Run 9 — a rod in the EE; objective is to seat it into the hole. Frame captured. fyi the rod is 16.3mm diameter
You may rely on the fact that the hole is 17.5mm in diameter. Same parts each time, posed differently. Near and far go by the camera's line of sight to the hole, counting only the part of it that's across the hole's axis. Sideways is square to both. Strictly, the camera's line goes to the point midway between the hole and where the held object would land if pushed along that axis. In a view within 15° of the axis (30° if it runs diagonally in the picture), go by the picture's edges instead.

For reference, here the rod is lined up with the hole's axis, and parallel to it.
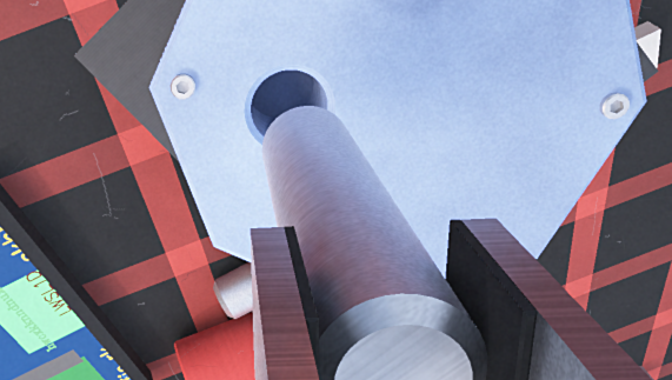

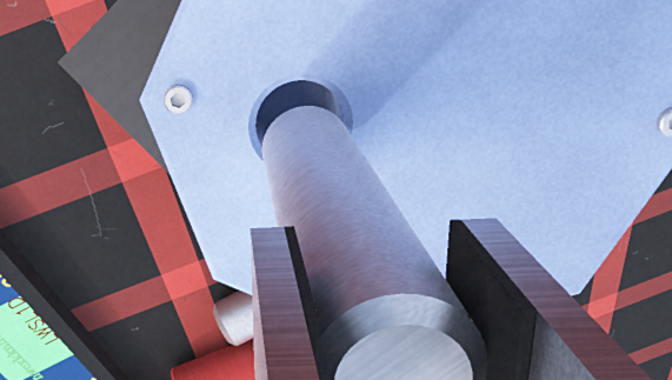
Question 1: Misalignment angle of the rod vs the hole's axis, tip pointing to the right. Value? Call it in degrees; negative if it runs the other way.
0
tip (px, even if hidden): x=304, y=146
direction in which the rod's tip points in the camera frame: [0.05, -0.37, 0.93]

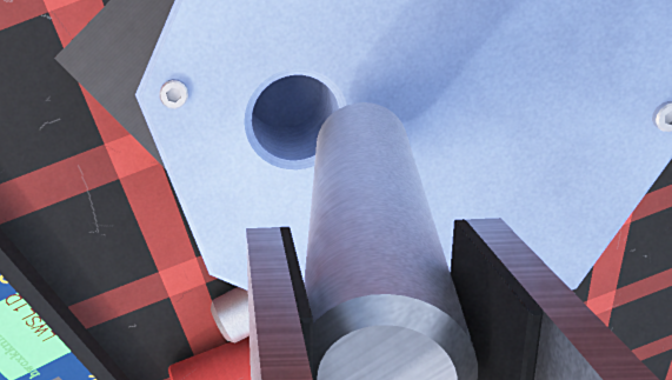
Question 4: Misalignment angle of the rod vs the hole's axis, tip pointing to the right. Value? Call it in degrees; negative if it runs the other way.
8
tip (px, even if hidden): x=361, y=142
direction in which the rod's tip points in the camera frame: [0.20, -0.37, 0.91]
